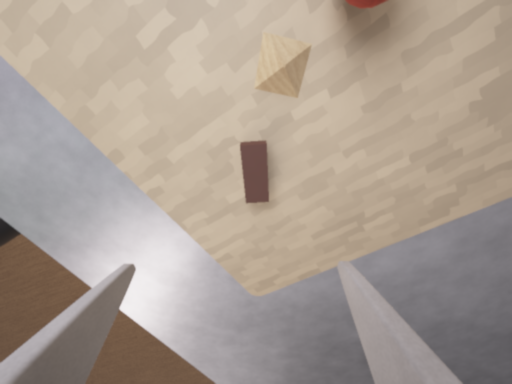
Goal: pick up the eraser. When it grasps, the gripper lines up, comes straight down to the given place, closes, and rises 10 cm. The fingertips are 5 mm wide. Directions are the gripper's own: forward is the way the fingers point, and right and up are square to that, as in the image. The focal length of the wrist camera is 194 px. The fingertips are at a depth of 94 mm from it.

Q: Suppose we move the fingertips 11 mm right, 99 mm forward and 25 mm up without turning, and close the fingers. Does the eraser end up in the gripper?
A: Yes

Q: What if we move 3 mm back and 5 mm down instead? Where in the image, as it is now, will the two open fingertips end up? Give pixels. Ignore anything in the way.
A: (135, 278) and (337, 276)

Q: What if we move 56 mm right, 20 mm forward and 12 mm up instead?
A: (251, 219) and (431, 217)

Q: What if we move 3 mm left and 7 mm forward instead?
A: (136, 255) and (326, 253)

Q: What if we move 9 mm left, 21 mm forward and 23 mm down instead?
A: (150, 265) and (305, 263)

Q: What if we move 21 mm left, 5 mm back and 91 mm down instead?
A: (141, 364) and (284, 363)

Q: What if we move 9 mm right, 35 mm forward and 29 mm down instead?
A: (187, 254) and (324, 252)
